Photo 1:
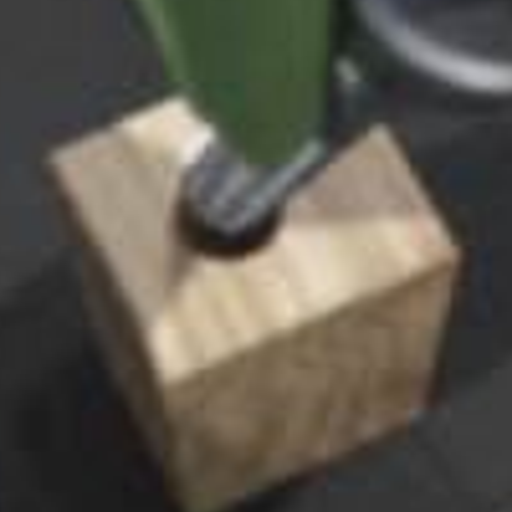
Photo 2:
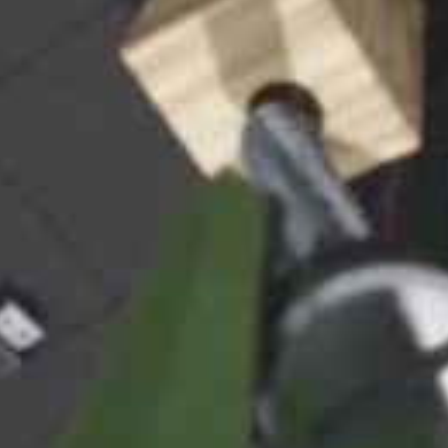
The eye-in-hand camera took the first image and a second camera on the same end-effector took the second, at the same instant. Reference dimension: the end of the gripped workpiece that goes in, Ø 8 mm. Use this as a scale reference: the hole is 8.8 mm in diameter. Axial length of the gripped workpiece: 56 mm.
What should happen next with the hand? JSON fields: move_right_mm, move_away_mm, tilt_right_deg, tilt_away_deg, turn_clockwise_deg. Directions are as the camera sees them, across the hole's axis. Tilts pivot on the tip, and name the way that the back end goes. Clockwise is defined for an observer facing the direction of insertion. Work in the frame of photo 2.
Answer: {"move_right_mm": 0.3, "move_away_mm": 0.2, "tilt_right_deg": -10, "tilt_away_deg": 18, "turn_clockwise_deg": 0}
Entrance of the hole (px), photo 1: (228, 213)
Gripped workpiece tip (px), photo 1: (230, 180)
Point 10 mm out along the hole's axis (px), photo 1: (225, 153)
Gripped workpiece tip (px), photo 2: (276, 139)
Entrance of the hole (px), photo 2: (284, 116)
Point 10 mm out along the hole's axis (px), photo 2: (272, 165)
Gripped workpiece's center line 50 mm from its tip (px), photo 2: (367, 347)
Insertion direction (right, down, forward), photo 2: [0.04, -0.37, 0.93]
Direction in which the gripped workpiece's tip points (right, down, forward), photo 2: [-0.20, -0.12, 0.97]
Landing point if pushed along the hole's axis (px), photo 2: (282, 114)
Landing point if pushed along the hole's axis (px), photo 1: (231, 210)
